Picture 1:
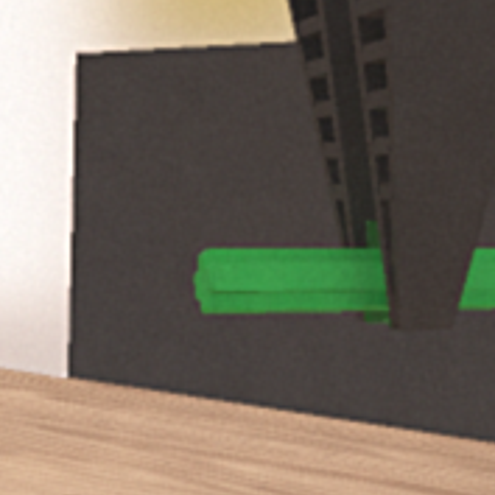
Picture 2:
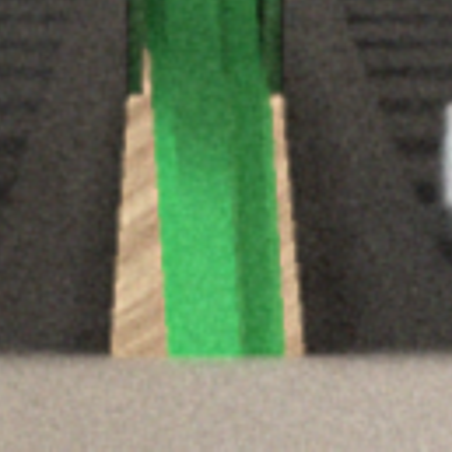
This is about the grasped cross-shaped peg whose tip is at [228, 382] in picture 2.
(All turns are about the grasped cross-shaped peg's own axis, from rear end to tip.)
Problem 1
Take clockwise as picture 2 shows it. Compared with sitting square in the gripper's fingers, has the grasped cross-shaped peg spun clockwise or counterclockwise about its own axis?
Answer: clockwise

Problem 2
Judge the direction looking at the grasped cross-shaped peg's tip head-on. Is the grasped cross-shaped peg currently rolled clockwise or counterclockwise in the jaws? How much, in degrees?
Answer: counterclockwise, 13°
